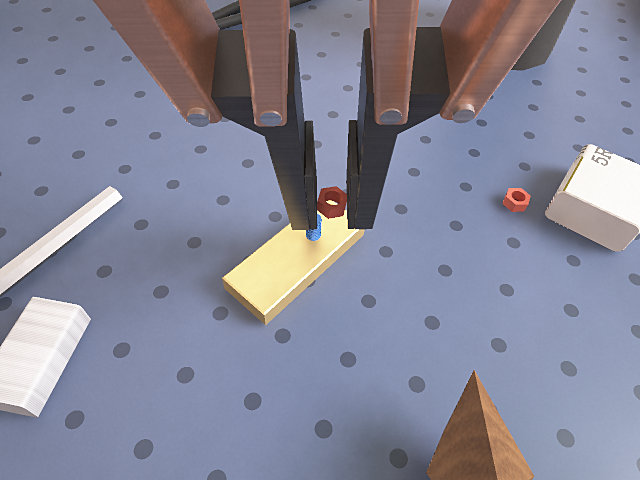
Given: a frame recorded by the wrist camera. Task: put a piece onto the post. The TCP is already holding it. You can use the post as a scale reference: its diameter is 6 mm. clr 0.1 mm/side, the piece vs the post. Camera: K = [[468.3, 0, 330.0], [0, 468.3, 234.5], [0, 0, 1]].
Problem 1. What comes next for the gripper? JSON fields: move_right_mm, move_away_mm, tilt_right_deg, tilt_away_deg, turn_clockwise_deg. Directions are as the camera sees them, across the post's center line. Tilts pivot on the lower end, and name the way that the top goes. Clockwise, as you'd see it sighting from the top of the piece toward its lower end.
{"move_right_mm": -5.9, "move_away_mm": 3.7, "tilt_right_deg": -5, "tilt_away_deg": 0, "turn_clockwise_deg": 0}
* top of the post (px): (313, 218)
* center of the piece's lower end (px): (331, 207)
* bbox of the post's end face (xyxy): [306, 212, 321, 224]
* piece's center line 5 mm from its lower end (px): (333, 197)
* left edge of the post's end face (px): (306, 218)
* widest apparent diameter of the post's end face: 16 px
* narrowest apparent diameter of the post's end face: 12 px
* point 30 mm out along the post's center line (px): (316, 158)
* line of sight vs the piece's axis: 41°
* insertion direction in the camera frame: [-0.05, 0.60, 0.80]
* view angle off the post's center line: 39°
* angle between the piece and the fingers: 16°
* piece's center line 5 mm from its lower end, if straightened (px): (331, 197)
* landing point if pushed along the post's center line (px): (329, 227)
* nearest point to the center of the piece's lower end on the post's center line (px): (314, 198)
